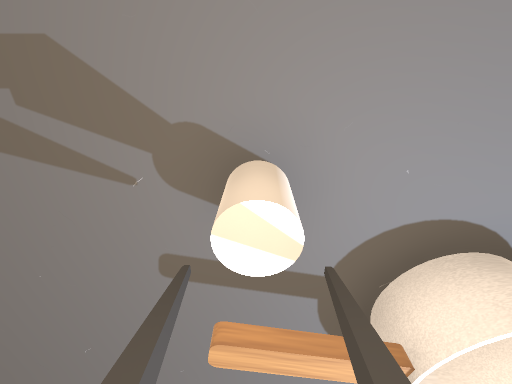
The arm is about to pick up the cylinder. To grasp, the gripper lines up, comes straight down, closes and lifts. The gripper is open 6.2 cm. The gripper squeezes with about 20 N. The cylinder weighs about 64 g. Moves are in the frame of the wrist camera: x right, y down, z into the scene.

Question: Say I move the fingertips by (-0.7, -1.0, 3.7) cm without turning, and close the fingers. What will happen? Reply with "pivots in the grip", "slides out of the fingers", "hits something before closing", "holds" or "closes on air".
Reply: slides out of the fingers

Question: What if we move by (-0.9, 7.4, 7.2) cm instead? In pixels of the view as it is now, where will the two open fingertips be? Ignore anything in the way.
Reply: (205, 334) and (285, 335)
